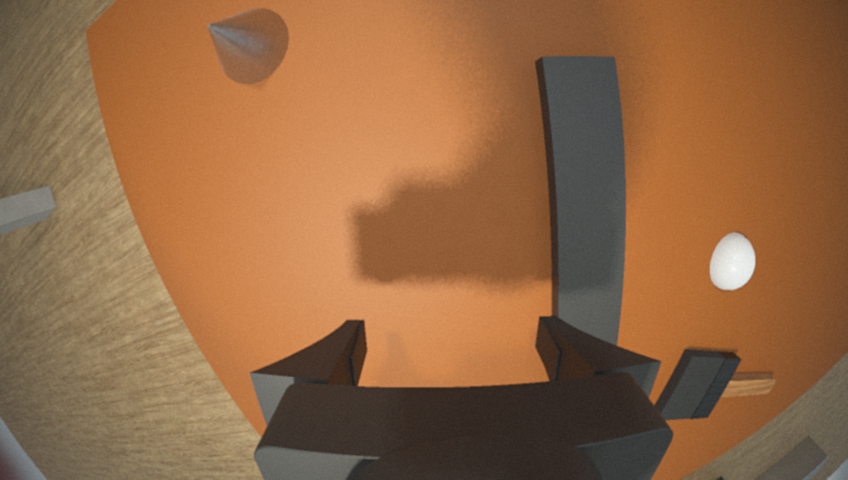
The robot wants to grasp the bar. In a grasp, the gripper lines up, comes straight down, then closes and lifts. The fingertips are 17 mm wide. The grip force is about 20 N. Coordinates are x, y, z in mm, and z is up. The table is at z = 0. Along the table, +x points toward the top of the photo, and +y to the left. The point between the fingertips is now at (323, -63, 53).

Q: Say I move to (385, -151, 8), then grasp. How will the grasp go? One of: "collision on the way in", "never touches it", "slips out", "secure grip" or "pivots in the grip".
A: secure grip
